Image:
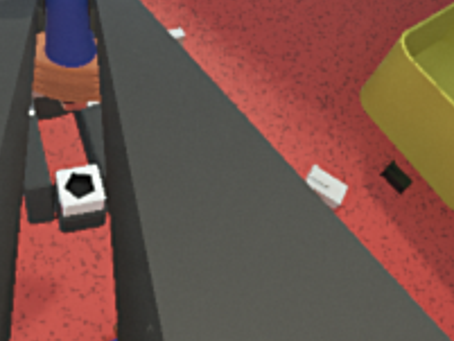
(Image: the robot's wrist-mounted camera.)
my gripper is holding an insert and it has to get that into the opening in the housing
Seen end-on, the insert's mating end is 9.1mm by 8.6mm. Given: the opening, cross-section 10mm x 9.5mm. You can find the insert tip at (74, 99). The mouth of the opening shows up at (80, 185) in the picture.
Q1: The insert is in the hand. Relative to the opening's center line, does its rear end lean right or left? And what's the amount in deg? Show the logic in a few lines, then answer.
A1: Tip at (74, 99)
30 mm back along its center line: (68, 28)
If it were straight, that would be at (75, 23)
The difference has a component of 6.1 px left
At about 4.71 px/mm, that's 6.1 / 4.71 = 1.3 mm
Its rear end leans asin(1.3 / 30) = 2° that way, so its tip points right
Answer: left, 2°
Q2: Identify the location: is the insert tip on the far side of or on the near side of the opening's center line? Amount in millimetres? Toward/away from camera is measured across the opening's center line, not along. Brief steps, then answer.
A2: Tip at (74, 99), opening at (80, 185)
Gap along the axis ≈ 59.8 mm
Pushed straight in, it lands at (73, 196)
Its miss has a component of 12.0 px to the near side
Scale that way ≈ 2.68 px/mm
Offset = 12.0 / 2.68 = 4.5 mm
Answer: near side, 4.5 mm
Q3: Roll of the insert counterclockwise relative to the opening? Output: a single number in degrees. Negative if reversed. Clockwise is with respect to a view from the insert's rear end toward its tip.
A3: -23
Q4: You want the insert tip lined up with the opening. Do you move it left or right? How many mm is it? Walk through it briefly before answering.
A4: Tip at (74, 99), opening at (80, 185)
Gap along the axis ≈ 59.8 mm
Pushed straight in, it lands at (73, 196)
Its miss has a component of 6.2 px left
Scale that way ≈ 3.05 px/mm
Offset = 6.2 / 3.05 = 2.0 mm
Answer: right, 2.0 mm
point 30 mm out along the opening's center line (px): (81, 142)
